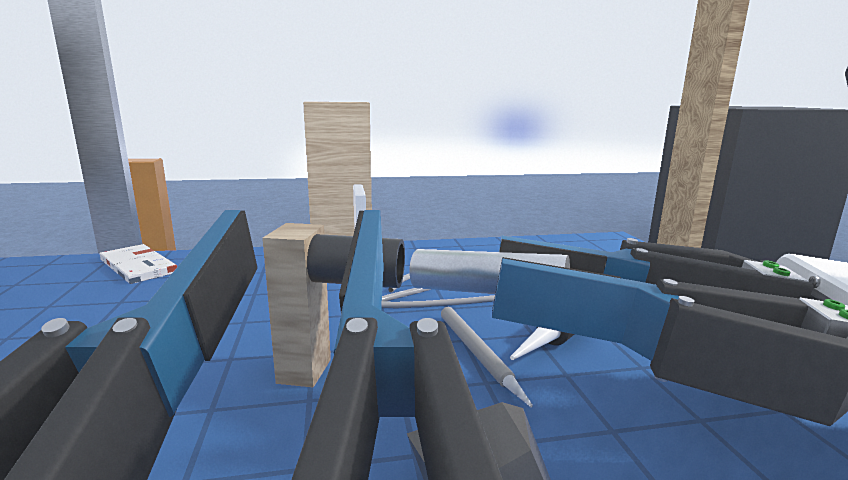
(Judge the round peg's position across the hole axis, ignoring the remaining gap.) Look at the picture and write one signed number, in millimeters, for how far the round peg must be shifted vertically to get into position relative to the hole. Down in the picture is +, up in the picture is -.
-2 mm

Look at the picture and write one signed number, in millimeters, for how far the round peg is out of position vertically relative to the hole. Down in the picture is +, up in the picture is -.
+2 mm

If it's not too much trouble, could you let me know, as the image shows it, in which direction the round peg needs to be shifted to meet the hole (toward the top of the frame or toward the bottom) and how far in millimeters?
Toward the top of the frame, 2 mm

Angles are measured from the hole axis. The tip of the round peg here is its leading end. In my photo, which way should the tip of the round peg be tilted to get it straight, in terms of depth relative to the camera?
Toward the camera

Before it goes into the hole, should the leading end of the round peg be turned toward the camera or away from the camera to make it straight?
toward
